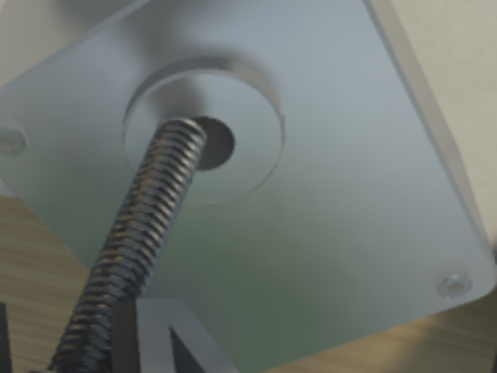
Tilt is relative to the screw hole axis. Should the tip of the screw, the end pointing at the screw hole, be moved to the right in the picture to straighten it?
No
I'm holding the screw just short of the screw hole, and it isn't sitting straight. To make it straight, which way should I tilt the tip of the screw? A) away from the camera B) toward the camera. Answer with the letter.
A
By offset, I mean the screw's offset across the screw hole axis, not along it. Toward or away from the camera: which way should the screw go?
Away from the camera
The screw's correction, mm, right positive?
2 mm
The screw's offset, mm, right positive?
-2 mm
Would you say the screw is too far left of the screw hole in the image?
Yes
